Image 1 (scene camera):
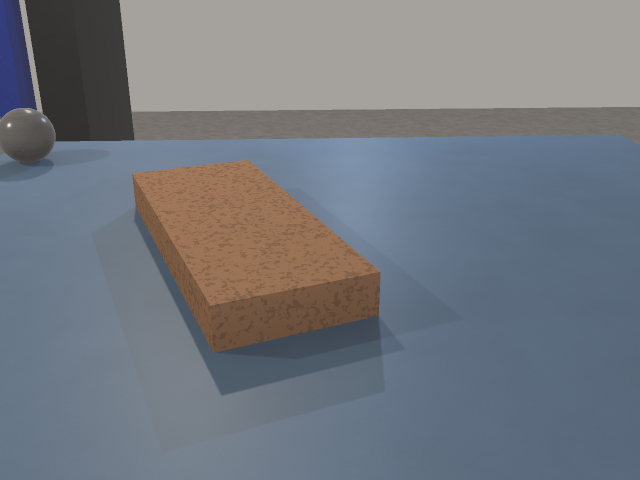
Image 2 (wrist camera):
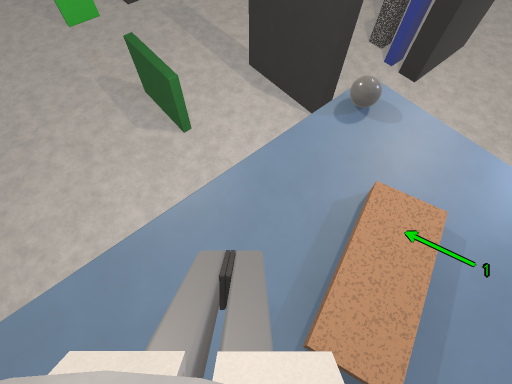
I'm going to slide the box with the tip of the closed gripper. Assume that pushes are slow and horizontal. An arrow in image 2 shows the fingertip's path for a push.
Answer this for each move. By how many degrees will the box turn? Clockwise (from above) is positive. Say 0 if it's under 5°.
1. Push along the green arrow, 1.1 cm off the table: -20
